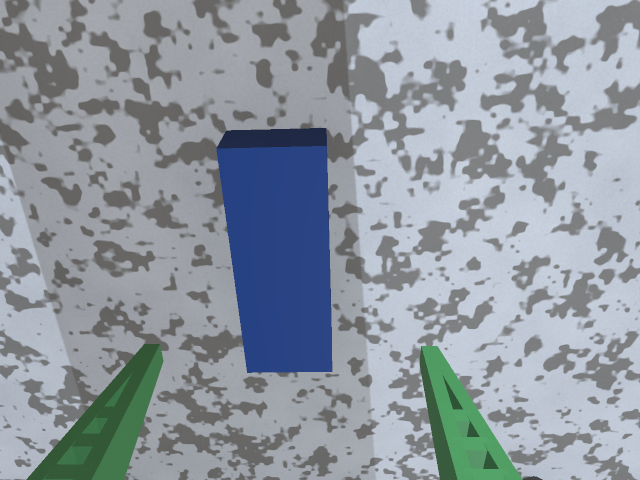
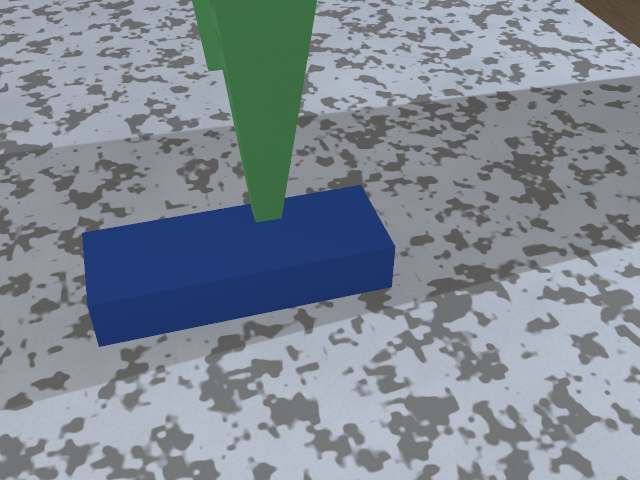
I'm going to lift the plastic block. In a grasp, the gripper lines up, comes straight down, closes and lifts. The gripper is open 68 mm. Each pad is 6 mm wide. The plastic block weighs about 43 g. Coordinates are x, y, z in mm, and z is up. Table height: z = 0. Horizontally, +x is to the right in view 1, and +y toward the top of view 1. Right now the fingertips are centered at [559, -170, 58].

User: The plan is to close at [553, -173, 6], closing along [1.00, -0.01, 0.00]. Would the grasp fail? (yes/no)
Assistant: no
